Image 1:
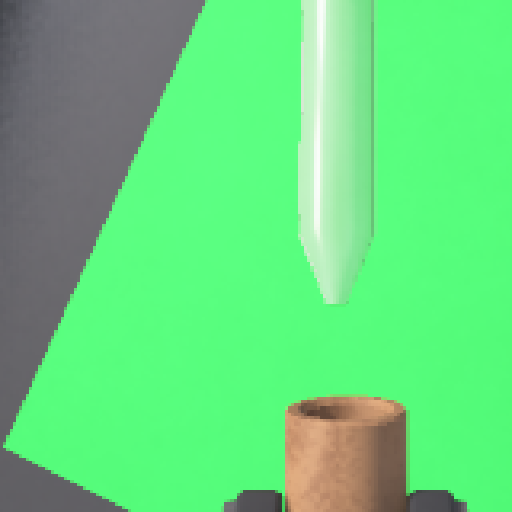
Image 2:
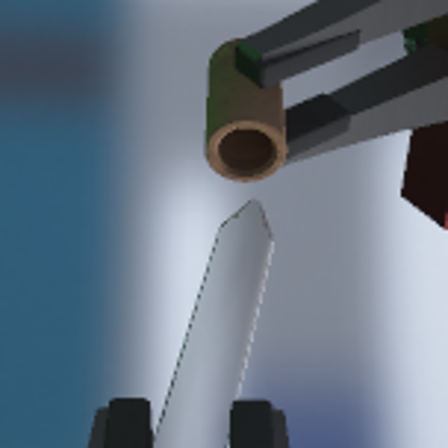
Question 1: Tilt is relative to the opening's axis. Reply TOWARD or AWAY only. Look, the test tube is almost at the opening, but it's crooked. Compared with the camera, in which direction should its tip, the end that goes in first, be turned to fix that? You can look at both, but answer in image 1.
AWAY

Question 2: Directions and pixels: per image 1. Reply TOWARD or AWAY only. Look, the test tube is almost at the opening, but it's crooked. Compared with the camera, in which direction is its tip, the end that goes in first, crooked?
TOWARD

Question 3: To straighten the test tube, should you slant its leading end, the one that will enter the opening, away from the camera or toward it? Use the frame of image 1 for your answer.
away

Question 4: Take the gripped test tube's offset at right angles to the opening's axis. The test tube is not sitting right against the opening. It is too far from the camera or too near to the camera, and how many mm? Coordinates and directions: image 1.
Too near to the camera, by 1.4 mm.

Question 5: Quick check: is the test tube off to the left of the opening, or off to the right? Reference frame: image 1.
It's off to the left.

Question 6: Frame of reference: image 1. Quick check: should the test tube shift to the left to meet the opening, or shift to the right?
It should shift to the right.
